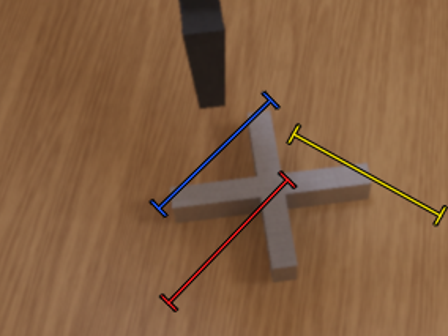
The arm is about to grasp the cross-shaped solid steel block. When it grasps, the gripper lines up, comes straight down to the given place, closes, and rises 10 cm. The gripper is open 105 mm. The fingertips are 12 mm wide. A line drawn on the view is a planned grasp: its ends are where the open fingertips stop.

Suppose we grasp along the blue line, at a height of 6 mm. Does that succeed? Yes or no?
No
